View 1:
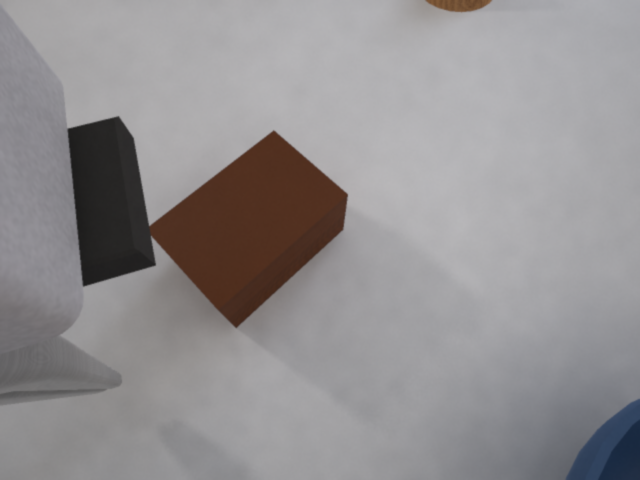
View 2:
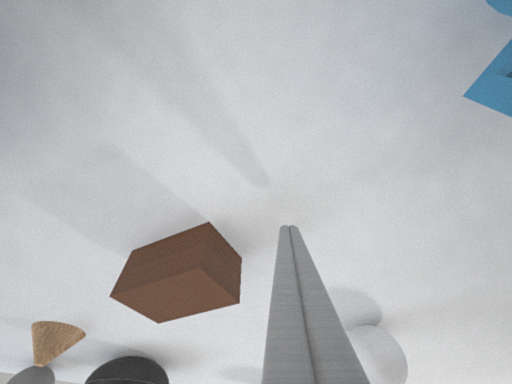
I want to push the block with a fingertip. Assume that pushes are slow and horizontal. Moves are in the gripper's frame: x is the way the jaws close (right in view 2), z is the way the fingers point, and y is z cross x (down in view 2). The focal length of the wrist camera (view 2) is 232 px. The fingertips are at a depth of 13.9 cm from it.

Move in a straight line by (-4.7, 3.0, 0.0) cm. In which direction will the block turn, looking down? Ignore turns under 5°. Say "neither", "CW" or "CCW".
neither

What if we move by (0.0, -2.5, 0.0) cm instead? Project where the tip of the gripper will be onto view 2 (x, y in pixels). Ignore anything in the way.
(292, 195)
